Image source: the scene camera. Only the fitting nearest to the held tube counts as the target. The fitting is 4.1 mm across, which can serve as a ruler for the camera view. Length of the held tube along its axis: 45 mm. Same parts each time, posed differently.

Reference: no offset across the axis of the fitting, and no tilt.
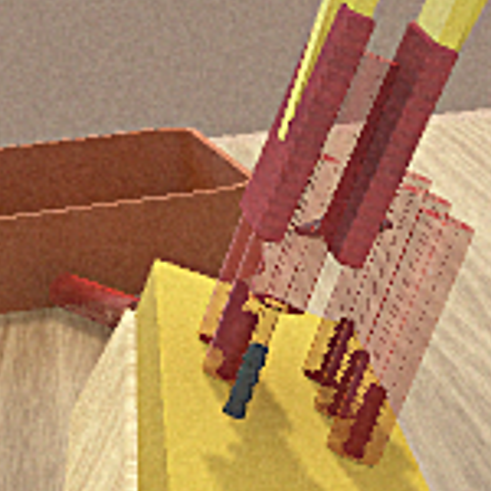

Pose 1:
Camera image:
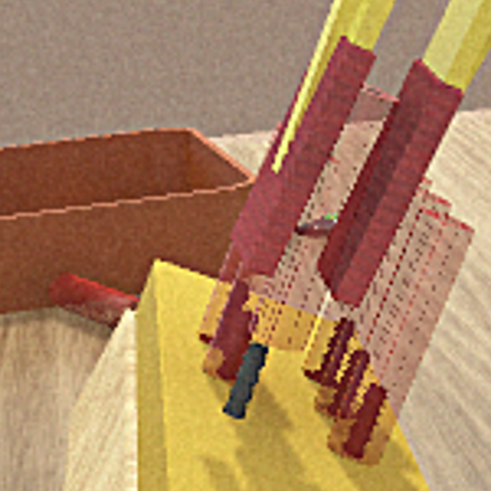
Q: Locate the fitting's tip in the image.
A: (260, 345)

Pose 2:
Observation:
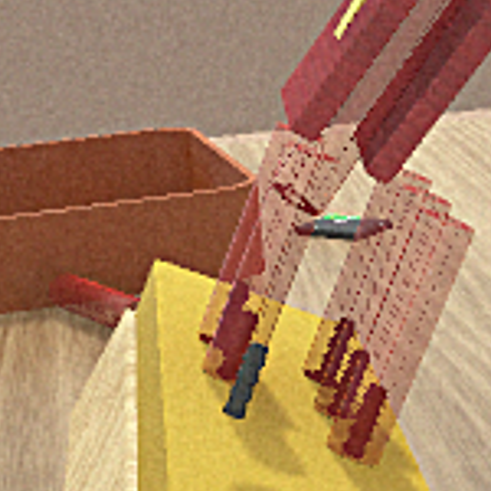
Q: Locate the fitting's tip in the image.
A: (260, 345)

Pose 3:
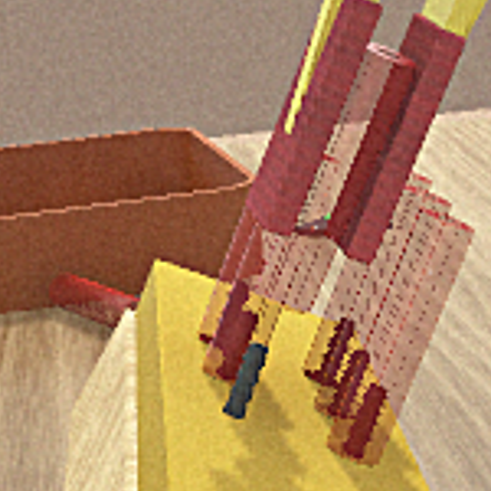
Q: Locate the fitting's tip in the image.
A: (260, 345)

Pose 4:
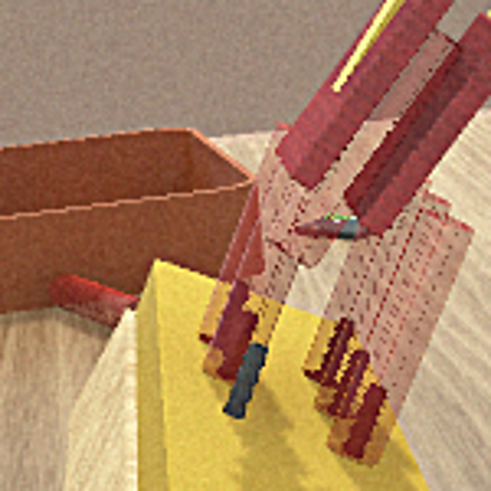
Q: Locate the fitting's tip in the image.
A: (260, 345)

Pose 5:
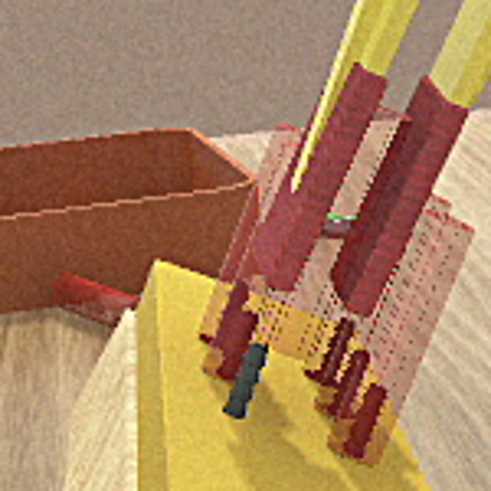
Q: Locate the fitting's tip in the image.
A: (260, 345)

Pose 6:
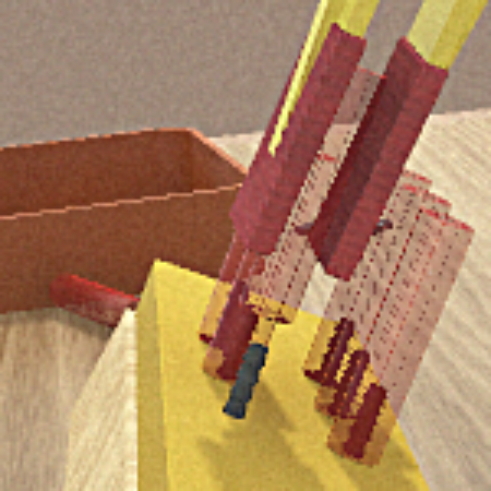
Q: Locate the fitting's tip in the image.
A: (260, 345)
